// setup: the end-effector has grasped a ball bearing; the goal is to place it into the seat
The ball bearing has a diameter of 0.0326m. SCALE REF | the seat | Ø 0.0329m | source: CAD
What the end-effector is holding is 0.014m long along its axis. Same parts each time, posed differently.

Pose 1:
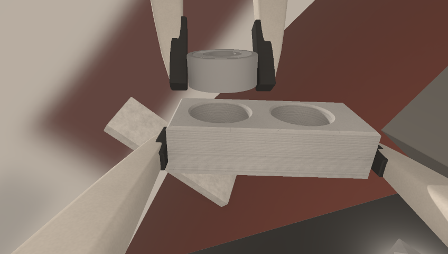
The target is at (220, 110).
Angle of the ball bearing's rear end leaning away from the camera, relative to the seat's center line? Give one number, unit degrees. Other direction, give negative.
1
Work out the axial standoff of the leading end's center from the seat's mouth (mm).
18.0 mm

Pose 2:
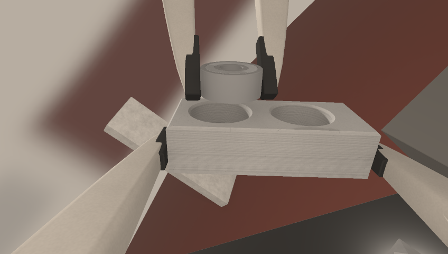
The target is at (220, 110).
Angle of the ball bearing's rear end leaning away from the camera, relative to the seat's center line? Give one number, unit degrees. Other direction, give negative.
-1
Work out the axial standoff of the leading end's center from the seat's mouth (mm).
9.2 mm

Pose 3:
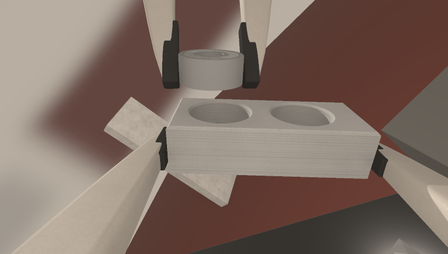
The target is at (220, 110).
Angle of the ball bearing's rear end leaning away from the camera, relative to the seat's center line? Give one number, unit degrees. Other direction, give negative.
0
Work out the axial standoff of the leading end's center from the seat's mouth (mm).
16.1 mm

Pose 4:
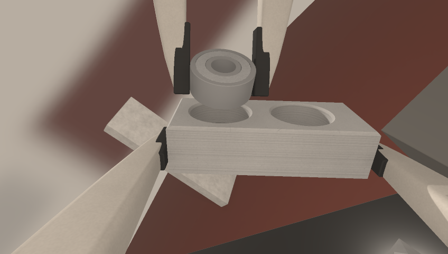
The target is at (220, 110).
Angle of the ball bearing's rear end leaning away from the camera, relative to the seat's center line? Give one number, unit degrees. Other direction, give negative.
-21
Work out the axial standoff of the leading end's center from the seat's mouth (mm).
12.4 mm

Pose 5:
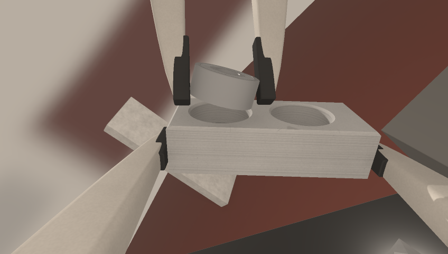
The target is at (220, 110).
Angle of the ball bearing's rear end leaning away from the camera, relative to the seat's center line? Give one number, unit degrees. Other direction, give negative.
5
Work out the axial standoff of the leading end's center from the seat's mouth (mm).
9.4 mm

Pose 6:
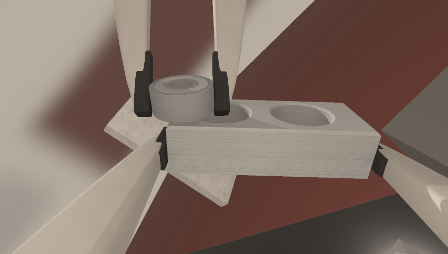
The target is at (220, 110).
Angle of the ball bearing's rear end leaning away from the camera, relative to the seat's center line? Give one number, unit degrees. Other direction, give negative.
-3
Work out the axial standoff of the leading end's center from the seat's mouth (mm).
1.3 mm
